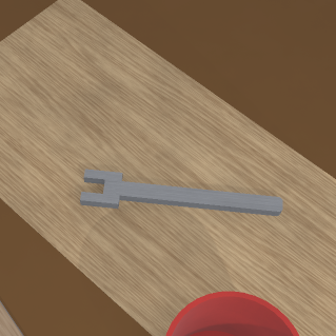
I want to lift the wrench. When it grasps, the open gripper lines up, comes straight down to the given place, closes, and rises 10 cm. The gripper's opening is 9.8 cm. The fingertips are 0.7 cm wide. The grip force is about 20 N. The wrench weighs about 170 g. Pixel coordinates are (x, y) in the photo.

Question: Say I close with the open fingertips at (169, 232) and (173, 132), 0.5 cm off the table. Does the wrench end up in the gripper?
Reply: Yes.
